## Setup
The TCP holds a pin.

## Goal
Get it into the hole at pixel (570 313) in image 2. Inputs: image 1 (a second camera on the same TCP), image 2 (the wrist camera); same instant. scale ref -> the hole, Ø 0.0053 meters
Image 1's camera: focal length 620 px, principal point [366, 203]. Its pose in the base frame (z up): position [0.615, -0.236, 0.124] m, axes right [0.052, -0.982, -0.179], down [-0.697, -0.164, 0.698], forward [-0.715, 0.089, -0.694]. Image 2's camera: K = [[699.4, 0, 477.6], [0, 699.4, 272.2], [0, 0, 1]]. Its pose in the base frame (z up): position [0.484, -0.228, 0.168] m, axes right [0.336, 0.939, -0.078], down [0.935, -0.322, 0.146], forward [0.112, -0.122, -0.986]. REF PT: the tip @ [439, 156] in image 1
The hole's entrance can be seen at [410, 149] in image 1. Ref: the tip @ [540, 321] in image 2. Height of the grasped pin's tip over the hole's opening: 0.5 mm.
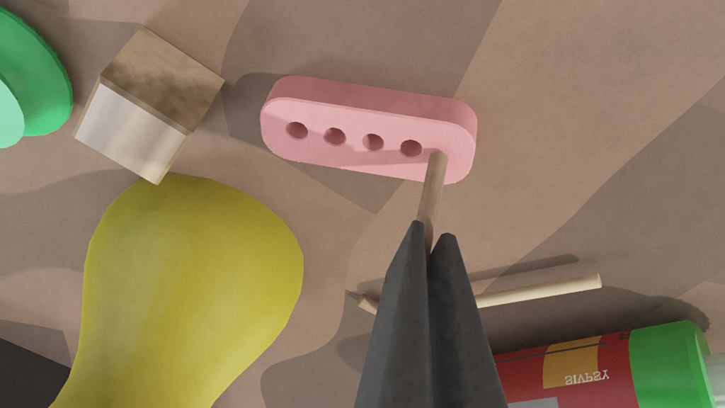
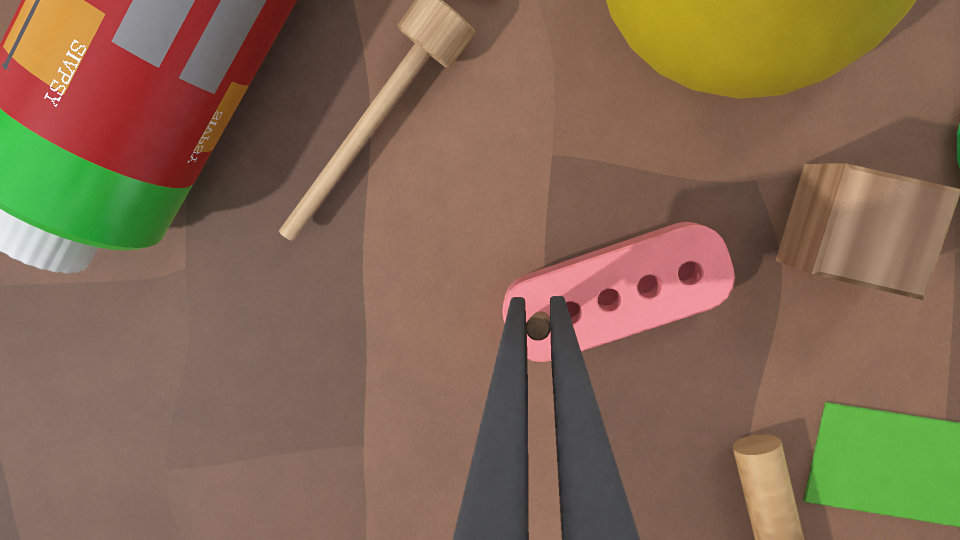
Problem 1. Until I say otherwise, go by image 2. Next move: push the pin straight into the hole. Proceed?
Not yet. Swing the pin's tail end 10° down in the image, pivoting on its tip. Shift the pin 6.7 mm right and 1.9 mm up in the image. Then guide it straight in.
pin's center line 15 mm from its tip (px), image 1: [428, 207]
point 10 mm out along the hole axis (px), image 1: [405, 176]
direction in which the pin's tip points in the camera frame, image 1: [0.22, -0.80, 0.55]
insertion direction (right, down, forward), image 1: [0.18, -0.70, 0.69]
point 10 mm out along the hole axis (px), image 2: [572, 322]
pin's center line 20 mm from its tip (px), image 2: [539, 324]
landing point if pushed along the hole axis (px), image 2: [540, 320]
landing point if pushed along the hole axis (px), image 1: [439, 155]
